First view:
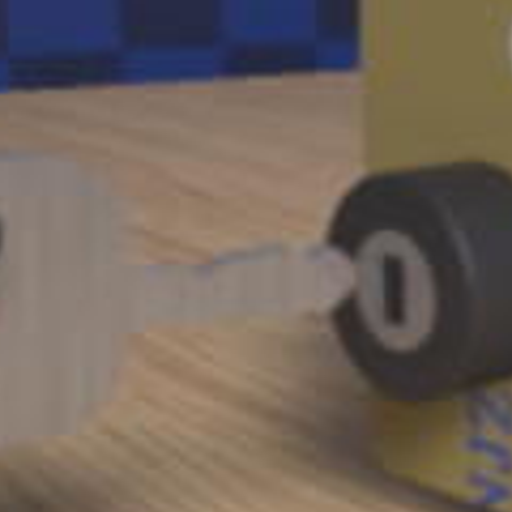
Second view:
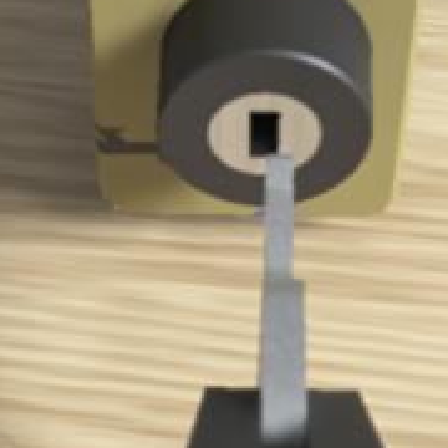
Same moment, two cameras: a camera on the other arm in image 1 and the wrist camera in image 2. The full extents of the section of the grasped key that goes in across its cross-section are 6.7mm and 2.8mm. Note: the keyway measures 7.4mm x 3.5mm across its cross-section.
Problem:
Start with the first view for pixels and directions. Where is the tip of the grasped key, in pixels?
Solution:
(347, 272)

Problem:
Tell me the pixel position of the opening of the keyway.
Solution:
(394, 290)

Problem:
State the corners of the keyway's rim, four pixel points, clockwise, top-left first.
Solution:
(382, 253), (404, 258), (405, 328), (383, 321)

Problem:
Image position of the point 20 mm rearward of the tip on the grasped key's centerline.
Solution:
(172, 286)

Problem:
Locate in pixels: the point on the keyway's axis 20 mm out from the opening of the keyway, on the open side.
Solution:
(232, 324)

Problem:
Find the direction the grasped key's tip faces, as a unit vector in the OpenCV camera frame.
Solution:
[0.68, -0.10, 0.73]

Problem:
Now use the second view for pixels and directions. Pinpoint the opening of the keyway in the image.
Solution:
(264, 134)

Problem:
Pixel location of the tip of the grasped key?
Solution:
(279, 161)

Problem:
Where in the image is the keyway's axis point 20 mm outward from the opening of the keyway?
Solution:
(262, 271)

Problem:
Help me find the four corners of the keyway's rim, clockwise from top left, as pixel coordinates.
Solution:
(249, 110), (281, 111), (278, 158), (248, 157)

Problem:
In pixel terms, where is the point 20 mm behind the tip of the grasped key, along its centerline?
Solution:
(278, 292)

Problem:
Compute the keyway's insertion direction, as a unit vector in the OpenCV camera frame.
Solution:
[0.04, -0.84, 0.53]

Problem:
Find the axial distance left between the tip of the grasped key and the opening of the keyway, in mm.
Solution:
7 mm

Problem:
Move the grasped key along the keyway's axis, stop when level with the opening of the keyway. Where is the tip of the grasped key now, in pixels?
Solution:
(279, 113)

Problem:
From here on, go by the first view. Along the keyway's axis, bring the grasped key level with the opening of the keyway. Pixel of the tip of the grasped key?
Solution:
(403, 261)

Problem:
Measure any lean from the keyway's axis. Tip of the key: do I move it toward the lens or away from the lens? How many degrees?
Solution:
Toward the lens, 2°

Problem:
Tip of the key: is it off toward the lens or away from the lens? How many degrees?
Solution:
Away from the lens, 2°

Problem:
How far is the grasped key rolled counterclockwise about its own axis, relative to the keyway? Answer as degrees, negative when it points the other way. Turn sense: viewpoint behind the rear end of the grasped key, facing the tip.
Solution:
-1

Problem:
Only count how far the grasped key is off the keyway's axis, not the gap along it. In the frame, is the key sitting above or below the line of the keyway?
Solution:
Above

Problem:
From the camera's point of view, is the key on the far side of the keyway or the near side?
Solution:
The near side

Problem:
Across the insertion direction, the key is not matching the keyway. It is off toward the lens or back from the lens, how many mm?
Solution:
Toward the lens, 3 mm.

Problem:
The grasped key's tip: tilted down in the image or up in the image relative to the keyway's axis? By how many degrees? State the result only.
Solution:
Down, 5°

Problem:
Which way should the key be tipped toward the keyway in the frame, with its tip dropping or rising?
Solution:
rising
